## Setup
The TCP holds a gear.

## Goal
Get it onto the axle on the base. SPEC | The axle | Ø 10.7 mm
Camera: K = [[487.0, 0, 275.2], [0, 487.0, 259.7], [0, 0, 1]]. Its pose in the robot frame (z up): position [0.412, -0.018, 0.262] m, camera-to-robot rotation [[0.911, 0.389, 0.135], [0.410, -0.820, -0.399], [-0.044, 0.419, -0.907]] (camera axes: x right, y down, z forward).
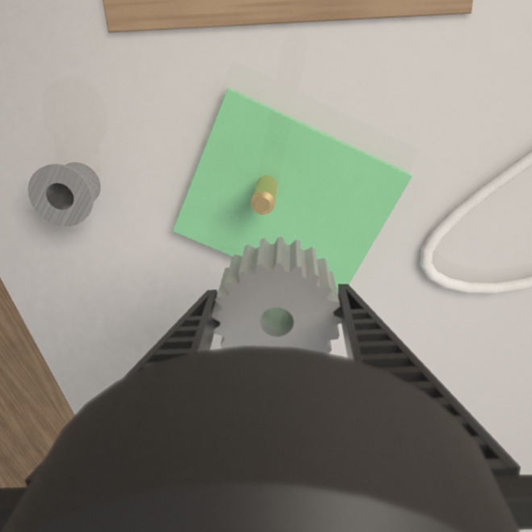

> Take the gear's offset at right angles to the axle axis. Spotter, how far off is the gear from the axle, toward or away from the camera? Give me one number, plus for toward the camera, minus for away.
-17.6 mm
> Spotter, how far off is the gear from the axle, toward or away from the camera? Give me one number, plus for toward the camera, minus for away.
-17.6 mm
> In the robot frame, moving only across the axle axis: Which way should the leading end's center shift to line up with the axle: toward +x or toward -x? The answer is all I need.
-x
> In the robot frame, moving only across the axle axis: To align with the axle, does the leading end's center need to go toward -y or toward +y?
+y
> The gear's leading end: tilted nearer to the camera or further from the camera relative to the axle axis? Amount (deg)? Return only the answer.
Further, 1°
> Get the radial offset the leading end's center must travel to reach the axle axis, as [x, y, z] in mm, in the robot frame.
[-15.7, 13.7, 0.0]
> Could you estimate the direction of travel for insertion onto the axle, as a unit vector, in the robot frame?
[0.00, 0.00, -1.00]
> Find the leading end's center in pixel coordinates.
[278, 290]
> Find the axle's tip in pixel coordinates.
[262, 204]
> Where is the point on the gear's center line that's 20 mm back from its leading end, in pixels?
[277, 317]
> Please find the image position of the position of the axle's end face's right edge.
[270, 205]
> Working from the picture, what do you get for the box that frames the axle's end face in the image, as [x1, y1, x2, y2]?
[255, 197, 270, 212]
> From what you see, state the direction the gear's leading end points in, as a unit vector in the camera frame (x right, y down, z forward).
[0.03, -0.40, 0.91]
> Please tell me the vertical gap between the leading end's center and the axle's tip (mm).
43.8 mm
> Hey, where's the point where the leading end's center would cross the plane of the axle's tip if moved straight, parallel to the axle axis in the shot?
[282, 244]
